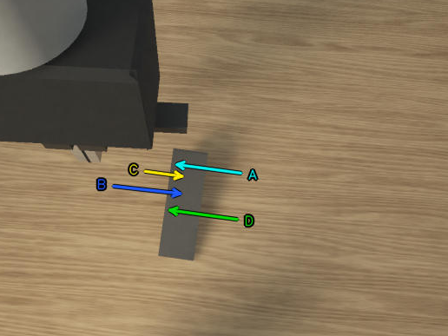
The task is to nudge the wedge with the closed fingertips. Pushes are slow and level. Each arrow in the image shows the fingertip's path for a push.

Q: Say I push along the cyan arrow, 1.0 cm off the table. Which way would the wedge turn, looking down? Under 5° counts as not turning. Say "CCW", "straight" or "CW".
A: CCW
